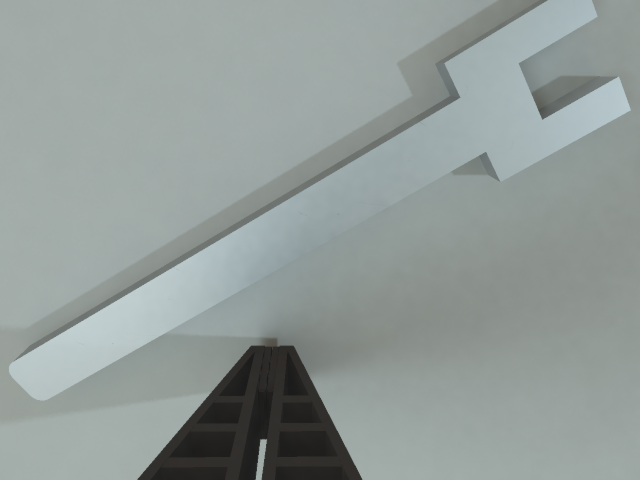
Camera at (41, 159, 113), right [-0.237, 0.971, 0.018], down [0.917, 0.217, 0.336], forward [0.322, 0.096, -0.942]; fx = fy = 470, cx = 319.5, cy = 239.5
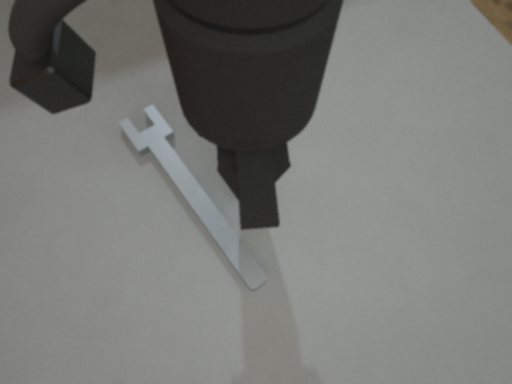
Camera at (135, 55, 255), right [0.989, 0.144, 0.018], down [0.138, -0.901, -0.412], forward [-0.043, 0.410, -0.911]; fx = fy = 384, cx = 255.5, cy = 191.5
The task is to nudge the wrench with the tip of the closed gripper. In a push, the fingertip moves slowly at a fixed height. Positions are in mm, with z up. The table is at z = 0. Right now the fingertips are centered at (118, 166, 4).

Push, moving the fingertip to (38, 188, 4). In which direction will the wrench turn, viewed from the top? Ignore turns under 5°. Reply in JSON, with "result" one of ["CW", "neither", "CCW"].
{"result": "CCW"}

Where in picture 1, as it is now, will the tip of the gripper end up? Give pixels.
(442, 88)

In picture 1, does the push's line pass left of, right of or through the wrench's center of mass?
Right of it

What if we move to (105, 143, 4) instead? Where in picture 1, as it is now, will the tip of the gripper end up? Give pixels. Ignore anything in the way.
(195, 310)

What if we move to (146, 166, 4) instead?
(253, 448)
